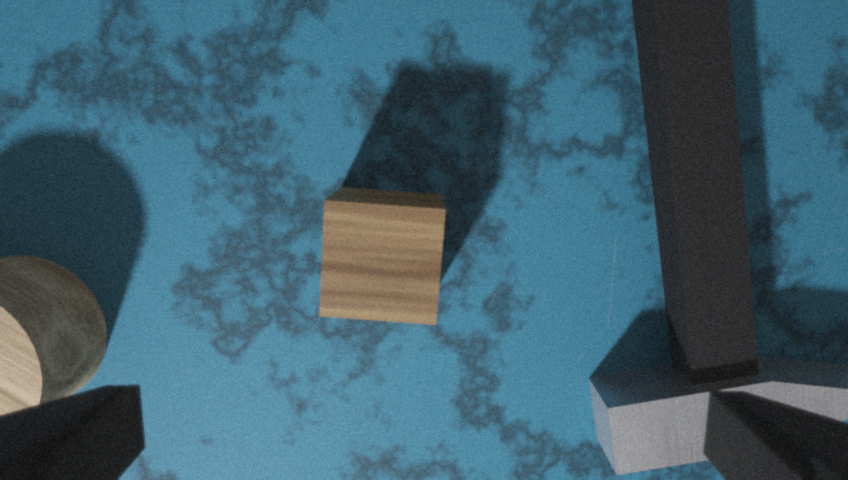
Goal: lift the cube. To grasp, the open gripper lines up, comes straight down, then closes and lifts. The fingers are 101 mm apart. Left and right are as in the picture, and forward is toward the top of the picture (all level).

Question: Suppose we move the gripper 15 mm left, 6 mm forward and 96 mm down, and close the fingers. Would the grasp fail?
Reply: No.

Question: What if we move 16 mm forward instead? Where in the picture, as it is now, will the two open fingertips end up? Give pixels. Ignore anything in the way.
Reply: (135, 329) and (713, 334)

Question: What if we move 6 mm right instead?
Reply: (175, 416) and (736, 421)

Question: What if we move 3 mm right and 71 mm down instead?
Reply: (264, 301) and (609, 304)

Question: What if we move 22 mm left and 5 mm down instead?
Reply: (38, 402) and (574, 407)

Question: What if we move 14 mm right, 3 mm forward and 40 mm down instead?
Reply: (275, 326) and (692, 330)

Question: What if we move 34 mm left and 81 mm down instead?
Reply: (151, 292) and (479, 295)
